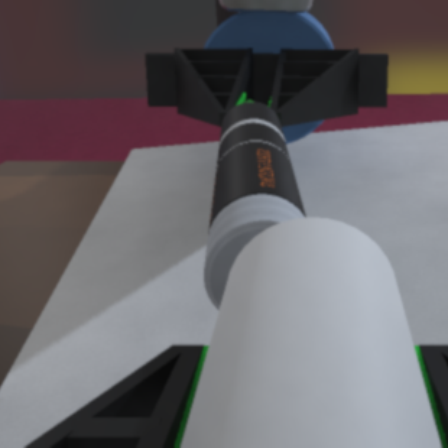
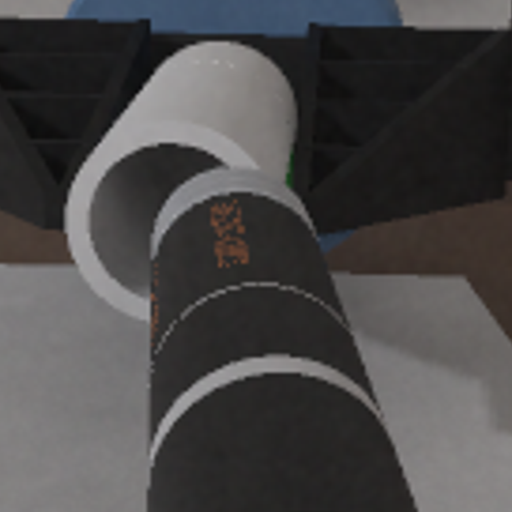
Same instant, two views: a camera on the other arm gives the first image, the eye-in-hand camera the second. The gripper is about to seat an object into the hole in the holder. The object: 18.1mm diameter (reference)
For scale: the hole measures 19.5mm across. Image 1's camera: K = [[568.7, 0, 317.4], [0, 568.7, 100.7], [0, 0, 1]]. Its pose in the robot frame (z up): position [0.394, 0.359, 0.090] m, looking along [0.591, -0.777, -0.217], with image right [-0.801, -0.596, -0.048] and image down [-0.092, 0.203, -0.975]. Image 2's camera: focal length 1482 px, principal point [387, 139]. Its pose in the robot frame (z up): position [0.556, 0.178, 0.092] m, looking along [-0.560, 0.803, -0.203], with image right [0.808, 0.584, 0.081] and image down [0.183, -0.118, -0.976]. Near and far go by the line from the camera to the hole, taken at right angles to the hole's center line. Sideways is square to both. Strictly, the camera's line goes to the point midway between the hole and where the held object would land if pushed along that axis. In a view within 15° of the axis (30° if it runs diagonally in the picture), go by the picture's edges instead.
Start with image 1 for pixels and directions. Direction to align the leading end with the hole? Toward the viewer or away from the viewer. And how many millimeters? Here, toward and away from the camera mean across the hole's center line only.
0.9 mm toward
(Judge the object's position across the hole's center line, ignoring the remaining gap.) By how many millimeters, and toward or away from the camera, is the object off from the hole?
0.9 mm away from the camera.
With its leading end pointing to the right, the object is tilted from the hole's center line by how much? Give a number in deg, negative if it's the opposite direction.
7.2
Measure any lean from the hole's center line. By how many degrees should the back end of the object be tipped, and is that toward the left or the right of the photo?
7.2°, toward the right.
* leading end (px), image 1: [262, 277]
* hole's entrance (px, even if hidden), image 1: [311, 297]
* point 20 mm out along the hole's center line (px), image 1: [312, 235]
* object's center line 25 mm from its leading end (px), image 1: [257, 212]
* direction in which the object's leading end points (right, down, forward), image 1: [0.13, 0.21, -0.97]
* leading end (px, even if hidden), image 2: [233, 242]
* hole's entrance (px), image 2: [171, 224]
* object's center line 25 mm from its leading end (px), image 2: [245, 313]
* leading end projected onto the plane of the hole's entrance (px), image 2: [237, 228]
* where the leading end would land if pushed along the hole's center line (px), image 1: [258, 298]
